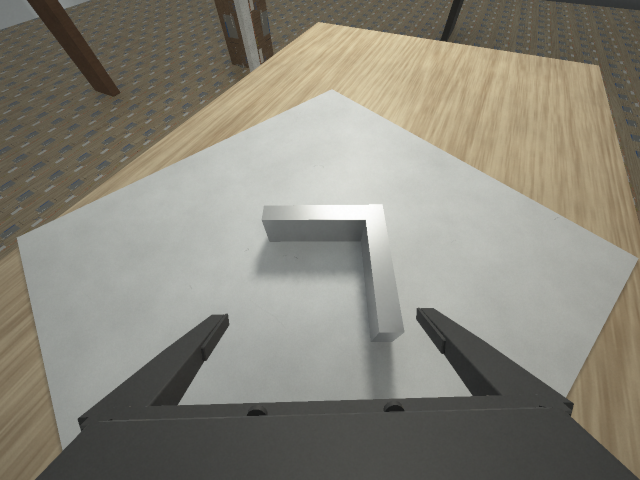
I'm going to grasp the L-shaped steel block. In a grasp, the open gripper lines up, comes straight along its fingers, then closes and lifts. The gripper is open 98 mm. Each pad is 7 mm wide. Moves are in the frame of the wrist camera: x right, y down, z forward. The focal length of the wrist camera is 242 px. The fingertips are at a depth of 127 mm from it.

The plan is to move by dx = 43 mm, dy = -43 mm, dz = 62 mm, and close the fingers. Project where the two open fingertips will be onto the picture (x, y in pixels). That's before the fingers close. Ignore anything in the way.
(313, 237) and (438, 233)

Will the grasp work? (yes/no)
yes
